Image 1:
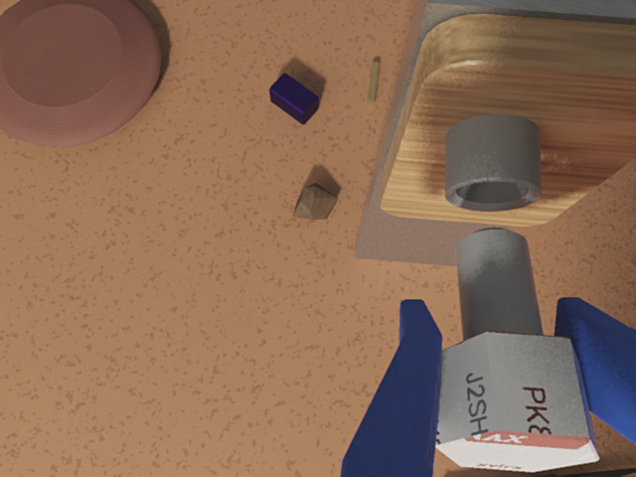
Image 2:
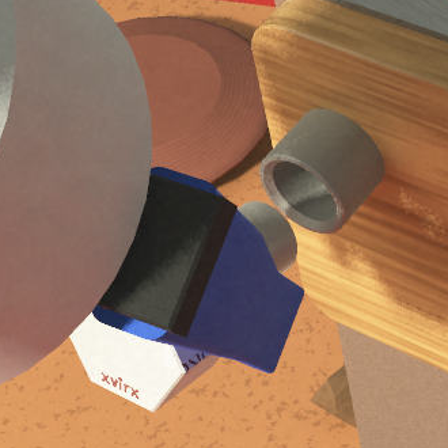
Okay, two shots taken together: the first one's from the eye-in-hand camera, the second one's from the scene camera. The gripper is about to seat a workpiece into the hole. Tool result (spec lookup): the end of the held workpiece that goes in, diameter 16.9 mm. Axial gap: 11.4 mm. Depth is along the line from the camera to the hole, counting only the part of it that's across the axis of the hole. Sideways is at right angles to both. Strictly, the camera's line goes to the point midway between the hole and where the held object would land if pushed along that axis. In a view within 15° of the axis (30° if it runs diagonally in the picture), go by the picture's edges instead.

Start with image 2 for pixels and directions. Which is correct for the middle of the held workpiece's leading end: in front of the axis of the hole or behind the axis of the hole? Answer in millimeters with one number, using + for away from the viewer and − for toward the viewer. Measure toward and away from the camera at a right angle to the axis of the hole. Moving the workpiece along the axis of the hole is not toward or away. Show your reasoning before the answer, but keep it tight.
Image 2: tip at (270, 233), hole at (300, 195)
Image 1: tip at (490, 242), hole at (491, 196)
Let g be the gap along the axis, d the offset away from image 2's camera, and s the offset to the right in image 2
s ≈ 0.6 mm
In image 2 it looks 10.3 mm out along the axis: 0.86 g + 0.51 d = 10.3
In image 1 it looks -0.4 mm across the axis (right is positive): -0.78 d + 0.63 s = -0.4
Solving: g = 11.4 mm, d = 1.0 mm
Answer: 1.0
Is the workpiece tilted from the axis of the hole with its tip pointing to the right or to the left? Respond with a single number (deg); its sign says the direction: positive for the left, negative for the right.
-9
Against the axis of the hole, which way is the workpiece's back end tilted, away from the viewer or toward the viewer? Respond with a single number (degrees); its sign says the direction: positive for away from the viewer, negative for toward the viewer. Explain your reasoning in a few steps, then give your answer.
If it were straight, the workpiece would be seen about 61° from end-on
It's seen about 47° from end-on
Its back end leans 61 - 47 = 14° toward the viewer, so its tip points away from the viewer
Answer: -14
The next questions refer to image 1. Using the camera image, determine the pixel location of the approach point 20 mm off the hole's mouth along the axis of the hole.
(492, 276)
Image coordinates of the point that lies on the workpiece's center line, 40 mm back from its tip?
(511, 406)
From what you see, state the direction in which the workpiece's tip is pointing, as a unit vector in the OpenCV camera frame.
[0.07, -0.83, 0.55]
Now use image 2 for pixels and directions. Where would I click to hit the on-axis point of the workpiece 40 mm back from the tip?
(150, 319)
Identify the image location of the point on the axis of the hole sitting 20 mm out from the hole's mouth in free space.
(246, 256)
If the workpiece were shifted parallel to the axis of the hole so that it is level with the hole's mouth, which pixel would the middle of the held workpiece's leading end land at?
(301, 199)
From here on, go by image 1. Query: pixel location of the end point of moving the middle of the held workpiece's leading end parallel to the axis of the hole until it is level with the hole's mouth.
(490, 198)
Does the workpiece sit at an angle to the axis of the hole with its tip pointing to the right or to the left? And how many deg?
Left, 6°
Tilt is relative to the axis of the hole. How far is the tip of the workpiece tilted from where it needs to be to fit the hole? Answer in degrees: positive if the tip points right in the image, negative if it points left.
-6°
